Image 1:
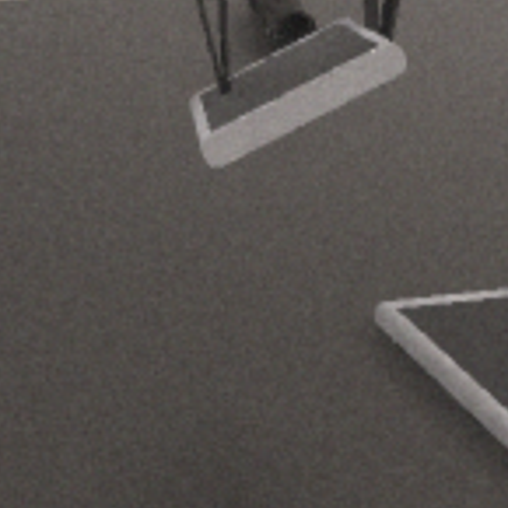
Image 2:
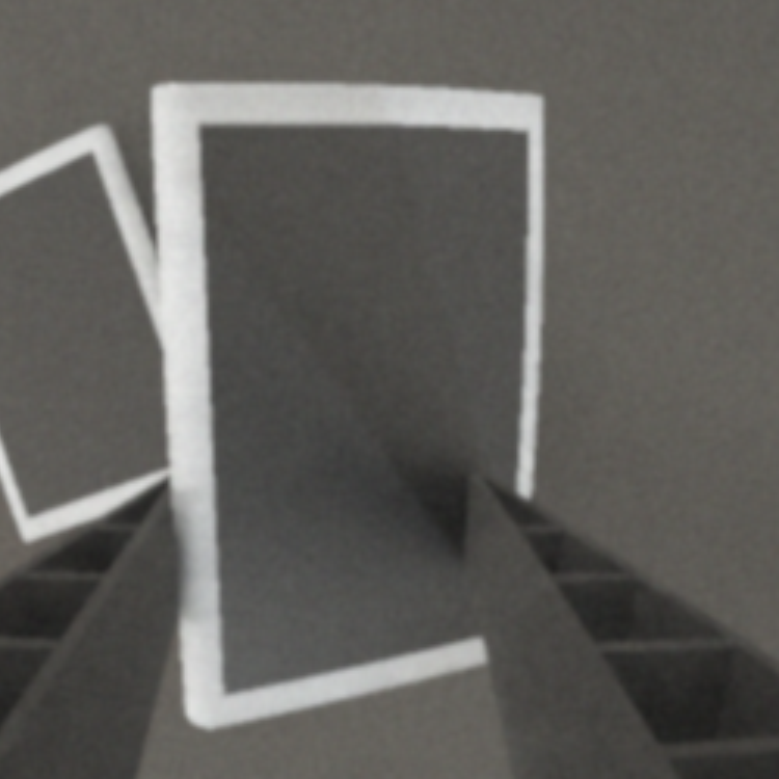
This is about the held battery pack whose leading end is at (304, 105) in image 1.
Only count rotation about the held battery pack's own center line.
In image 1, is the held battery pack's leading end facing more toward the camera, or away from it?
Toward

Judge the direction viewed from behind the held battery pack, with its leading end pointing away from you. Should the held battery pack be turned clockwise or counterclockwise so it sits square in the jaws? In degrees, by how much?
Counterclockwise, 24°

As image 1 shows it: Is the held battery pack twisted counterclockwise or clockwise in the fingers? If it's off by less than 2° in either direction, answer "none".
Counterclockwise
